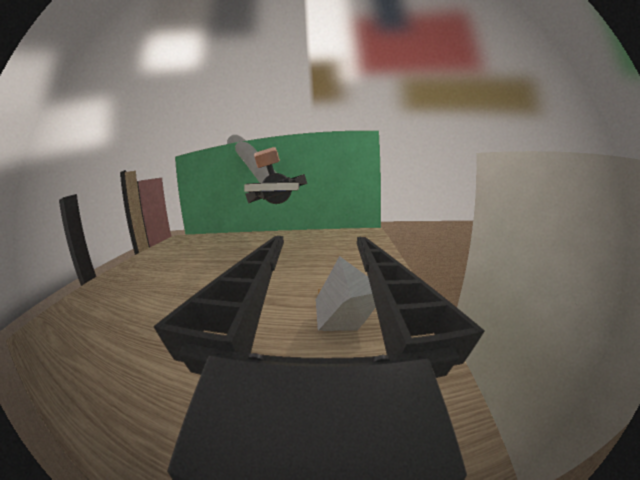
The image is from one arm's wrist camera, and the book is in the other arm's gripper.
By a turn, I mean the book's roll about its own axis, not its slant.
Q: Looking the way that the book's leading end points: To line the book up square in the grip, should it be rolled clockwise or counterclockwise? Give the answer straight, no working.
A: Clockwise
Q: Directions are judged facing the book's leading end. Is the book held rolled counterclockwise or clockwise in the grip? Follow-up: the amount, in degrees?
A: Clockwise, 17 deg
